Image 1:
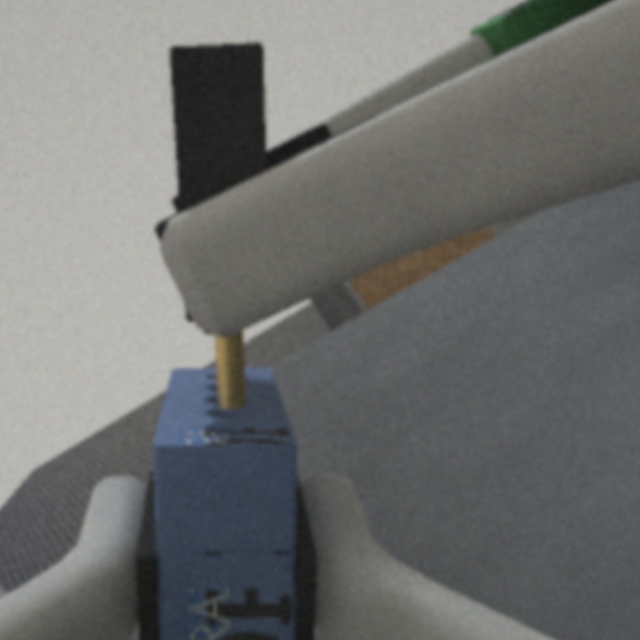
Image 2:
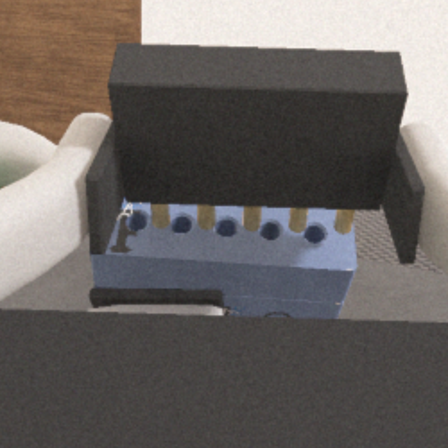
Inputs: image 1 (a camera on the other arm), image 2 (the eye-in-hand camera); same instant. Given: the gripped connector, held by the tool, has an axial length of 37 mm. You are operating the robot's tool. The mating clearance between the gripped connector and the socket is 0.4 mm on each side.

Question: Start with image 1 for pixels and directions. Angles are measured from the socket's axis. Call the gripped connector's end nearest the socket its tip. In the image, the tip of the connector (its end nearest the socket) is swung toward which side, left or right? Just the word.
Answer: right

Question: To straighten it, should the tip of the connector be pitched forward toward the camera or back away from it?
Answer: The tip should be pitched forward toward the camera.

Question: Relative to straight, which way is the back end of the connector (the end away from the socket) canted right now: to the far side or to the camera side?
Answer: Camera side

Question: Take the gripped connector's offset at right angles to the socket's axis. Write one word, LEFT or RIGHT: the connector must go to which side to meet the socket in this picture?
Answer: LEFT

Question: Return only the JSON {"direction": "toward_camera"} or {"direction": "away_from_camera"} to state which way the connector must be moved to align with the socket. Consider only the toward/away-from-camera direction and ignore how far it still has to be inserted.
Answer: {"direction": "toward_camera"}

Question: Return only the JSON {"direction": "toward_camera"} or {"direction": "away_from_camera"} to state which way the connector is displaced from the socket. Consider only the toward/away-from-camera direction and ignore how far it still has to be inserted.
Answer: {"direction": "away_from_camera"}
